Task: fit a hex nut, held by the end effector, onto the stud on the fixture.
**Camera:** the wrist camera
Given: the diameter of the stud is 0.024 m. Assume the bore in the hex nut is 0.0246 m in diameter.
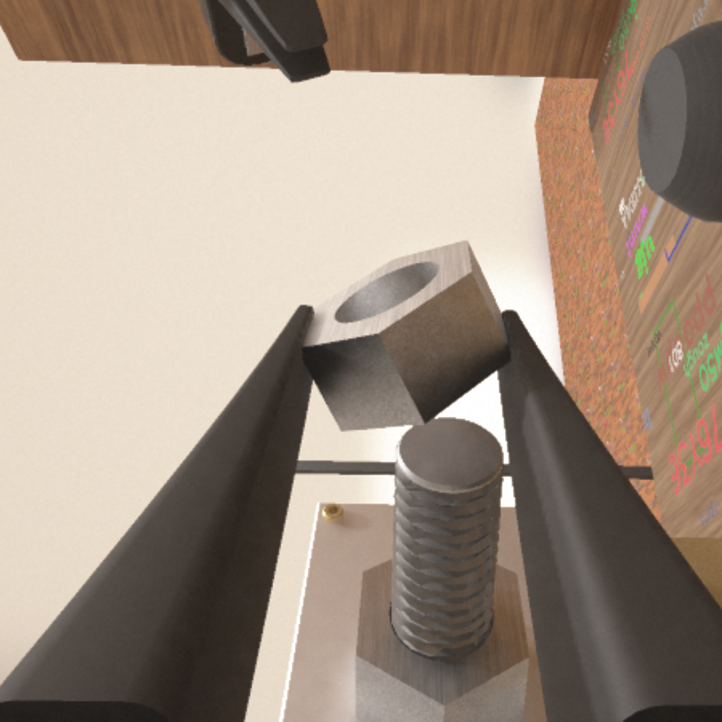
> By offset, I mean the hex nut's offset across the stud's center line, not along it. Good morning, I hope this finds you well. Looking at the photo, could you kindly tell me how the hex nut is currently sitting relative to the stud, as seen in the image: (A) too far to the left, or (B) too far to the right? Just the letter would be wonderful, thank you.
A
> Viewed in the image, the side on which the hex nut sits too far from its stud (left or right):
Left
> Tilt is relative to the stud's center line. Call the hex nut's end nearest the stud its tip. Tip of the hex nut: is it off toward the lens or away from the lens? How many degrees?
Toward the lens, 7°
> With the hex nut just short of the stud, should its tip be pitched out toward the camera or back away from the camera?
Back away from the camera
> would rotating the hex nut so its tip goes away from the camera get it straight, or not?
yes
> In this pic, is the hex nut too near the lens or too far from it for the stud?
Too far
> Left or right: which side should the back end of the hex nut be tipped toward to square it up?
Right
